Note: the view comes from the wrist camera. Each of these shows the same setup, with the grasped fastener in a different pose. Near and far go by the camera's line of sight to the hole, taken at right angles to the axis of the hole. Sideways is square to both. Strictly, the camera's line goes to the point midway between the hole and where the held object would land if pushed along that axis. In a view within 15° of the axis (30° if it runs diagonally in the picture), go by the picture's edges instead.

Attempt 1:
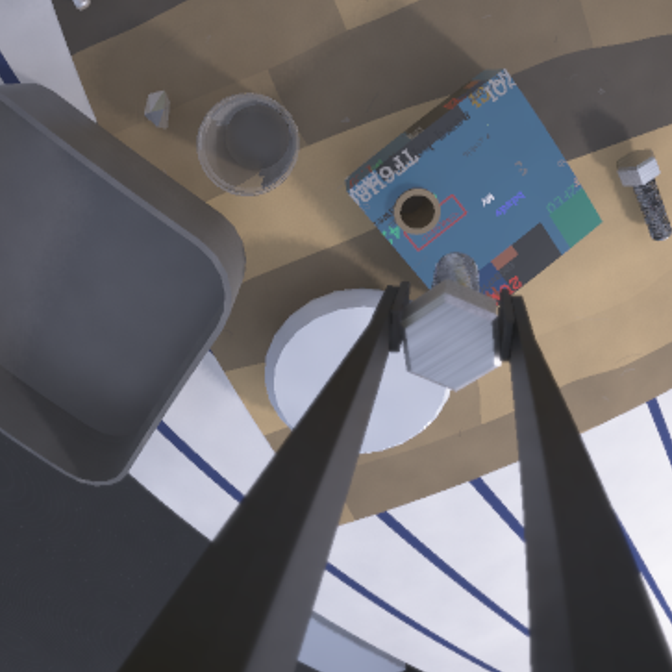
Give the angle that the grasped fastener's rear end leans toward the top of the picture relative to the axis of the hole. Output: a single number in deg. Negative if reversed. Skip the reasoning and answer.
+1
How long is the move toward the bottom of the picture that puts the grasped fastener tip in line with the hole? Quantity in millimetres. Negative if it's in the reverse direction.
-2
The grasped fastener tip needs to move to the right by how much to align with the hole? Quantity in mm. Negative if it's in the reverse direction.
0
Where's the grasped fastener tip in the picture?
[456, 272]
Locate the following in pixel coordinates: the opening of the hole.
[417, 212]

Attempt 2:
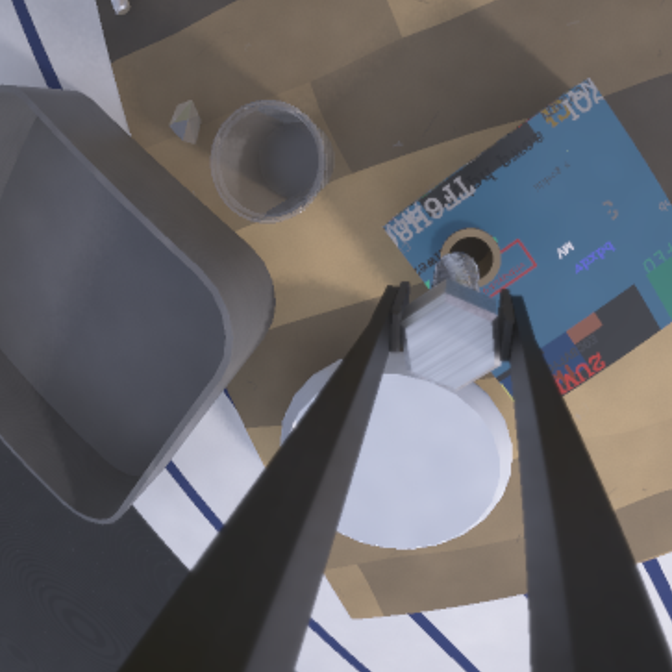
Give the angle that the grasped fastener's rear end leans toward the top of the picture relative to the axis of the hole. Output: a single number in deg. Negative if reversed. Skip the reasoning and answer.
-7
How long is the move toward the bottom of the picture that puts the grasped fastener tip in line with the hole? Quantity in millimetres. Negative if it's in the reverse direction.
-1
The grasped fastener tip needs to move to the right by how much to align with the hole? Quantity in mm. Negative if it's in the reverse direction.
+4
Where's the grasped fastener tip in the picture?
[456, 272]
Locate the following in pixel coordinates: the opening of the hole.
[470, 259]

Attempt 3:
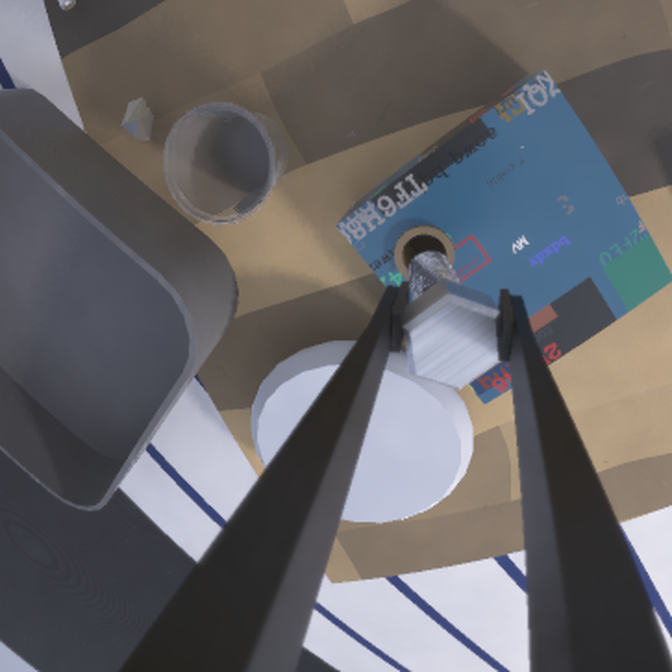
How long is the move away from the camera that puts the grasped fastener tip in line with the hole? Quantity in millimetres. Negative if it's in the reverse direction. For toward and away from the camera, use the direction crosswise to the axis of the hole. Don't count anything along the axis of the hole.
0
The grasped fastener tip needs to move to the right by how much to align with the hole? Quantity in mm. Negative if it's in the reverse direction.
-2
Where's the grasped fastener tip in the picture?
[429, 270]
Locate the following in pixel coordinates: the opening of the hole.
[424, 256]

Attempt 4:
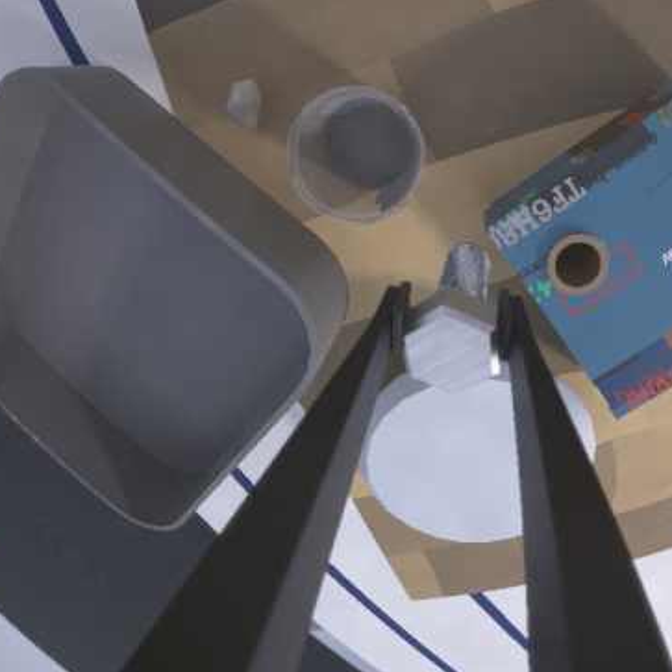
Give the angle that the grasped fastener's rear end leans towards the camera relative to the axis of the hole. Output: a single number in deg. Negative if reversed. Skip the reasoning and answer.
-5
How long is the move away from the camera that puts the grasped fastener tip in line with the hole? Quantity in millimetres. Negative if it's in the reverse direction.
+11
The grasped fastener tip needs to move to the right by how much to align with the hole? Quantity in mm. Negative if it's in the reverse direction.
+28
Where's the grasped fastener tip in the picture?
[467, 261]
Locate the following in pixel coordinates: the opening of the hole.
[578, 265]

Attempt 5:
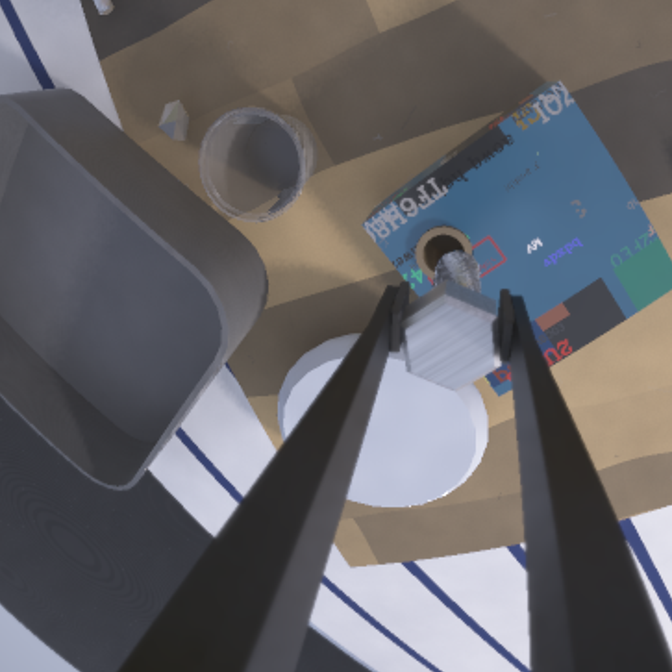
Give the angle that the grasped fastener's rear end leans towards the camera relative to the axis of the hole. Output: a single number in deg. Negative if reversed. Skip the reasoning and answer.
0
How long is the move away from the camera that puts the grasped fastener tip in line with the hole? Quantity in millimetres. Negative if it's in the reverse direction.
+3
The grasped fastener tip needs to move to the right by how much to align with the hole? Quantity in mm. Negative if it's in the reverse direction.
-4
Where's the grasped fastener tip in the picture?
[457, 270]
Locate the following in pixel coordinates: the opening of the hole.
[443, 254]

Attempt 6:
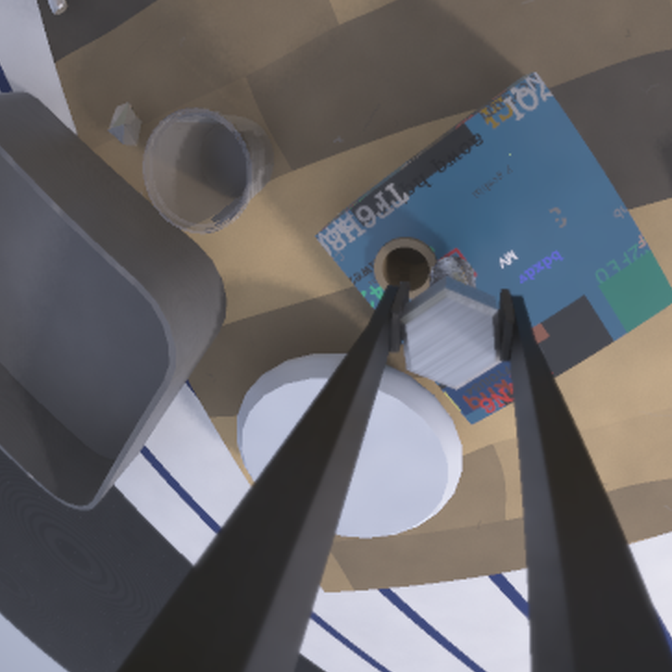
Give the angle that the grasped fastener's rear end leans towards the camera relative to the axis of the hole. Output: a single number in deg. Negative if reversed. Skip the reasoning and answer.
+3
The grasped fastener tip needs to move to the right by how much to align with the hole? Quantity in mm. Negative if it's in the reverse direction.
-13
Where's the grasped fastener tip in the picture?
[452, 276]
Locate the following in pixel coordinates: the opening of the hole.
[405, 269]

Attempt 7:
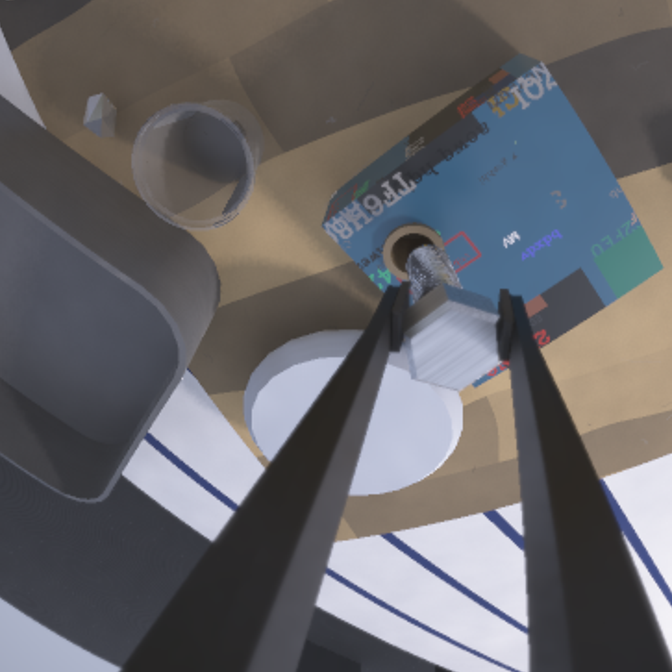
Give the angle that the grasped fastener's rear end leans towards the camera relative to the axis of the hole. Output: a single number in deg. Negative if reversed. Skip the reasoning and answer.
+4
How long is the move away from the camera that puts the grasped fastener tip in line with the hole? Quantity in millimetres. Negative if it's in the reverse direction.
+1
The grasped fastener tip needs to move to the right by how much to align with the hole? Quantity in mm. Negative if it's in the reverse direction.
-4
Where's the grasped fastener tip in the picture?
[427, 264]
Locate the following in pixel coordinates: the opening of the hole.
[413, 254]

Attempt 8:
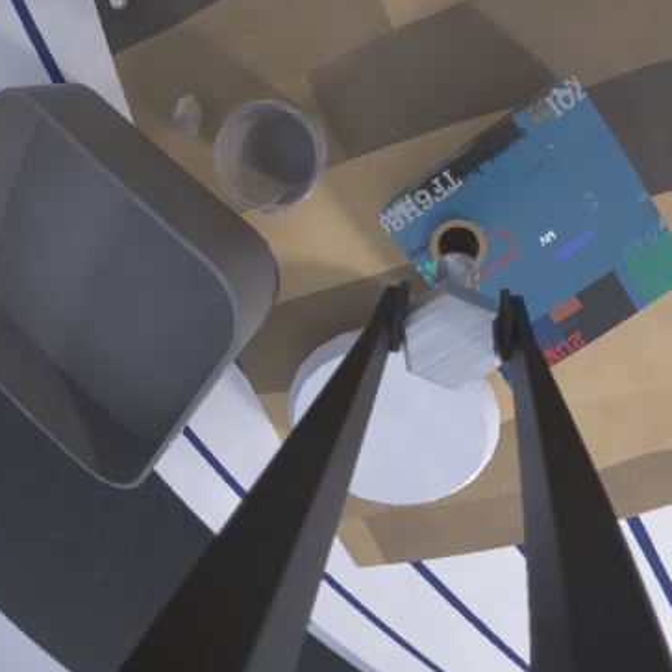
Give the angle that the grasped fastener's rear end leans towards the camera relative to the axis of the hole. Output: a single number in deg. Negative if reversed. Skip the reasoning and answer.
0
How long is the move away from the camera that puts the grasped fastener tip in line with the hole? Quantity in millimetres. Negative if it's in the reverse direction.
0
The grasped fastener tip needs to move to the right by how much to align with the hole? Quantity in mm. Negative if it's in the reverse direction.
0
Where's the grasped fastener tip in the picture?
[456, 272]
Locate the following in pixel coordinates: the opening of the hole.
[458, 246]
